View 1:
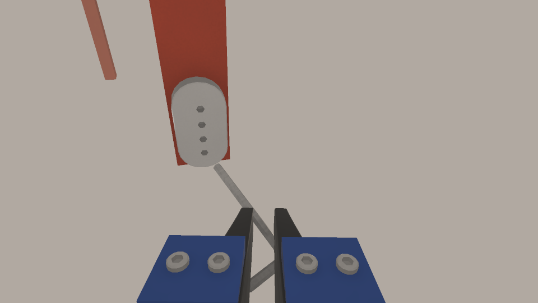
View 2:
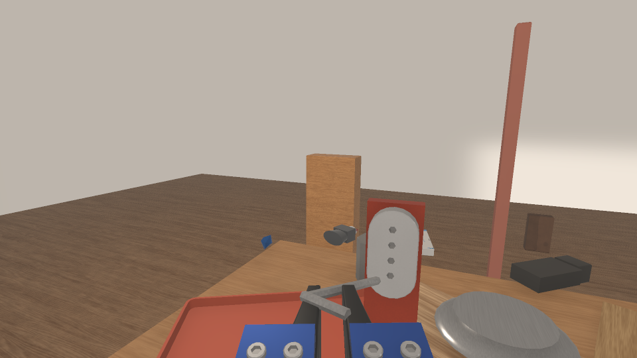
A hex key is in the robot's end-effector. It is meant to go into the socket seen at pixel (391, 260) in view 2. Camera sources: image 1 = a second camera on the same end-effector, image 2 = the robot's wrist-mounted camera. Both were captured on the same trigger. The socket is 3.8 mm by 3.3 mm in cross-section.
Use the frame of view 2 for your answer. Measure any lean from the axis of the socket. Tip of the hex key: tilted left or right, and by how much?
Right by 25°

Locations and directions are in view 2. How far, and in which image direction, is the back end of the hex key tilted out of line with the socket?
25° to the left

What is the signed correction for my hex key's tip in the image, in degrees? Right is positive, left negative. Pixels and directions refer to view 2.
-25°

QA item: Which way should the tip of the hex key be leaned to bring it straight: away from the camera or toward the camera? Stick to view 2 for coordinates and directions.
The tip should be leaned 12° toward the camera.

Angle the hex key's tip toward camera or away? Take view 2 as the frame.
toward

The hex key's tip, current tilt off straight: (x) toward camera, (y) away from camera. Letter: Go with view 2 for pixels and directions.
y

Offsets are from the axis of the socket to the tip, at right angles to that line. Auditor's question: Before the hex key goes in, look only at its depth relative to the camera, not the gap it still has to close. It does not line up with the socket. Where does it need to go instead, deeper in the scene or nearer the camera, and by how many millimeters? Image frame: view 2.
Deeper in the scene, 3.0 mm

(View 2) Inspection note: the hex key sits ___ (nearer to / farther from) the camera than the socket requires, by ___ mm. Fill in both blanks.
Nearer to, 3.0 mm

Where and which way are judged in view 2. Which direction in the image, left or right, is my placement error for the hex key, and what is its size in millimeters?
Left, 3.7 mm

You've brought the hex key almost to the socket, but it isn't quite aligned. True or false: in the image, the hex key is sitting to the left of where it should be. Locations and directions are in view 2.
True
